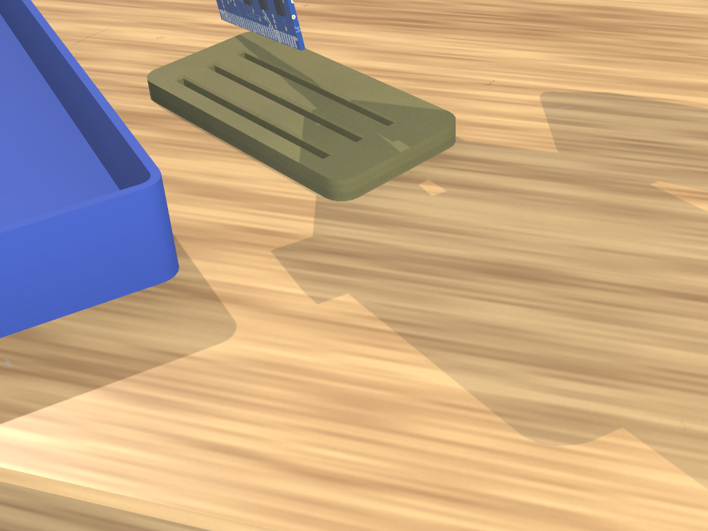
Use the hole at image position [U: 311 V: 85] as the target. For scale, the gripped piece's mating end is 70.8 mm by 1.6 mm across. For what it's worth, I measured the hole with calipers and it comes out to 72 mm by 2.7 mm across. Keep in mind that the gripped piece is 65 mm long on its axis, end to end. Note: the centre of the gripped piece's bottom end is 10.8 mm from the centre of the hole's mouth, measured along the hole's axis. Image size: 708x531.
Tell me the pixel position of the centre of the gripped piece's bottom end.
[260, 33]
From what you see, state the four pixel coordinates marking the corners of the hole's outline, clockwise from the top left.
[238, 53], [244, 50], [393, 120], [387, 124]
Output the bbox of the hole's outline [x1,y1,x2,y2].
[238, 50, 393, 124]
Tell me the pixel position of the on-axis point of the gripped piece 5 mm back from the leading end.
[255, 18]
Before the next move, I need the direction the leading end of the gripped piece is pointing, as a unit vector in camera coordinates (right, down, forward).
[0.22, 0.87, 0.43]
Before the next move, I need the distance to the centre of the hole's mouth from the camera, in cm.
35.1 cm
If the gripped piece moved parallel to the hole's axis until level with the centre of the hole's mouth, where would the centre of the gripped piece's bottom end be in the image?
[263, 64]
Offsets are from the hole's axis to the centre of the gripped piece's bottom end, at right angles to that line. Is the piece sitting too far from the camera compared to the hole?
Yes
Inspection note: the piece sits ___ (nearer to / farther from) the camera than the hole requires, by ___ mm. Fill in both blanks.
Farther from, 17.7 mm
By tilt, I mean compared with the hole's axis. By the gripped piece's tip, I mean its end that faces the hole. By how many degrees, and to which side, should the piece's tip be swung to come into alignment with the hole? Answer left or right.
8 degrees, left
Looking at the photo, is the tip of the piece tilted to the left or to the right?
To the right.
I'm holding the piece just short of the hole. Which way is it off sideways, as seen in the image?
Left.
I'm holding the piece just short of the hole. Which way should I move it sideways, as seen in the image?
Right.
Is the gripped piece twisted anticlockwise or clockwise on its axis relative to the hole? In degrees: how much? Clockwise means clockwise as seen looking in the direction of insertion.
clockwise, 15°
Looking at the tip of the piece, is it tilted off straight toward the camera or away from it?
Toward
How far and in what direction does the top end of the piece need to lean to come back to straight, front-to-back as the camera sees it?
11° toward the camera
